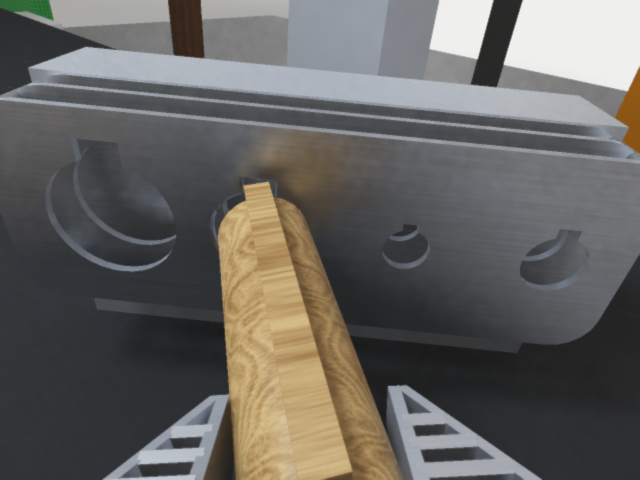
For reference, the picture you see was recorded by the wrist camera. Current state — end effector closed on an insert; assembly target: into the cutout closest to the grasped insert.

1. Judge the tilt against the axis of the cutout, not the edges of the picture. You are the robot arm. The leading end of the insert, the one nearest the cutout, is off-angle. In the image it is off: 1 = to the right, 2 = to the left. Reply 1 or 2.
2

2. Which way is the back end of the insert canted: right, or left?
It's canted right.

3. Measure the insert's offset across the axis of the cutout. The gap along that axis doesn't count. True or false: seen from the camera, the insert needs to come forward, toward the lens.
False

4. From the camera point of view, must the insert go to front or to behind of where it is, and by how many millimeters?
To behind, 5.4 mm

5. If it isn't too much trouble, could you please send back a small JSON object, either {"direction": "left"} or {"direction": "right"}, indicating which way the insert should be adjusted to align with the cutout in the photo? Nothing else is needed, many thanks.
{"direction": "left"}

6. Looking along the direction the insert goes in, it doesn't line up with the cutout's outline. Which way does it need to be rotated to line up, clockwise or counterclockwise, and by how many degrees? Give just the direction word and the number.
clockwise 7.3
